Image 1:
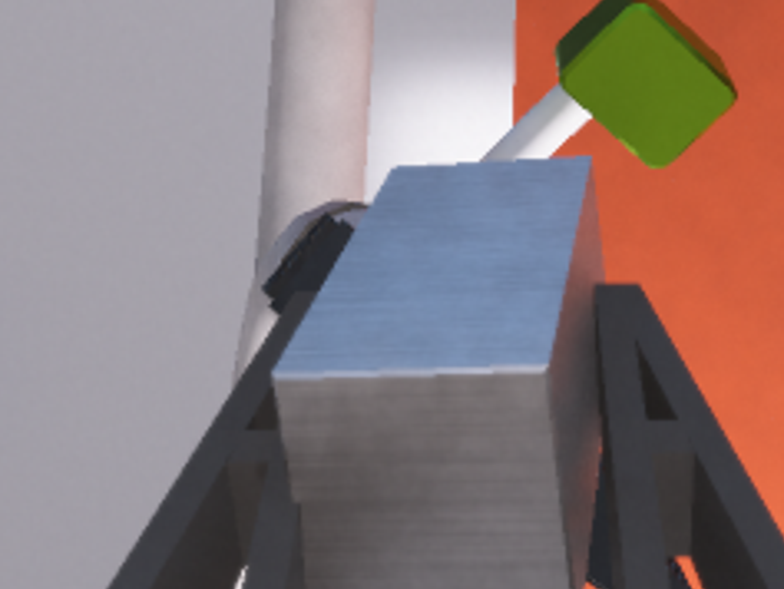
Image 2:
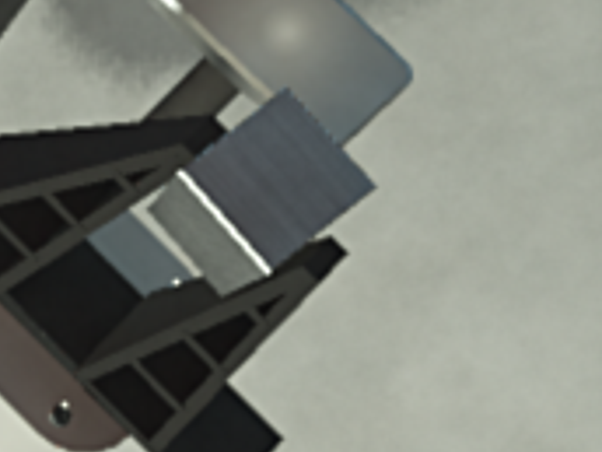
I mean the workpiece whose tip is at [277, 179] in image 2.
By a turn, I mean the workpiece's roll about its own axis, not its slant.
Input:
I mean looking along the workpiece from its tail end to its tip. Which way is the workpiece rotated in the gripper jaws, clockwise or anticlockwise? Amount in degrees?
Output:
Anticlockwise, 5 degrees
